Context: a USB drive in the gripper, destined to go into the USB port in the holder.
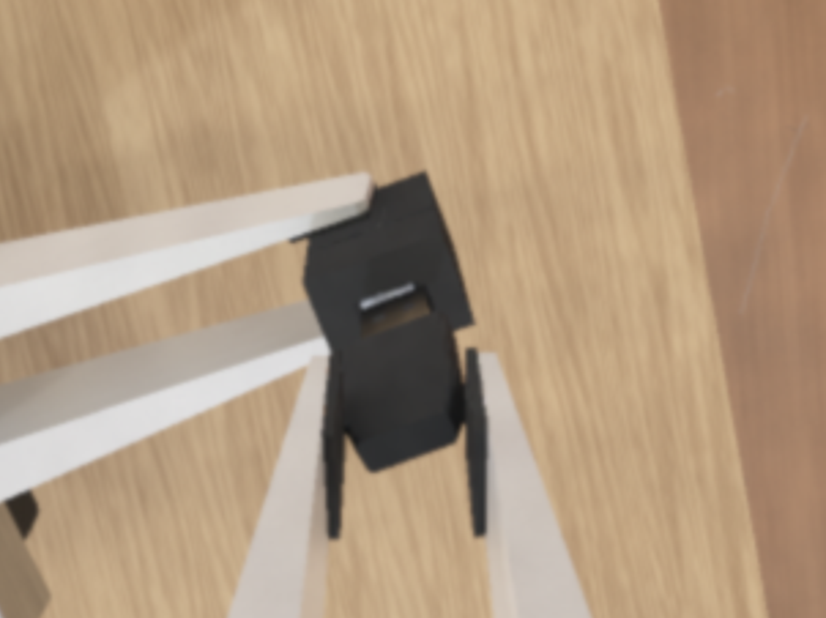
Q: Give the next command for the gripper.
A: Tilt the USB drive's tail end 4° to the near side, pivoting on its tip. Shift the USB drive 1.3 mm left and 0.6 mm to the far side. Then push it straight in.
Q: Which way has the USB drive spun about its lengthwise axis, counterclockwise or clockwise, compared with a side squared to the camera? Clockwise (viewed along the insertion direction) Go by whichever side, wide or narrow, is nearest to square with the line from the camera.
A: Counterclockwise
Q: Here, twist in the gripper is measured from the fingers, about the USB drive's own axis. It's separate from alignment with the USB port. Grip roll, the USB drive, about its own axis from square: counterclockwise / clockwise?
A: Counterclockwise
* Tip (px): (397, 307)
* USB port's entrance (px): (389, 304)
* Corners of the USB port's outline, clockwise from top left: (351, 304), (417, 280), (427, 304), (361, 327)
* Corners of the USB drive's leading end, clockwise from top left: (359, 308), (425, 283), (434, 305), (369, 330)
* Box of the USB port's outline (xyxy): [351, 280, 427, 327]
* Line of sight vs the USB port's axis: 25°
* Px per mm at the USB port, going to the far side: 5.4
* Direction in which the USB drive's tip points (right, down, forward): [-0.03, -0.25, 0.97]
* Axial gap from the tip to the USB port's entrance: 2.8 mm
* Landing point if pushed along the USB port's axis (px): (396, 300)
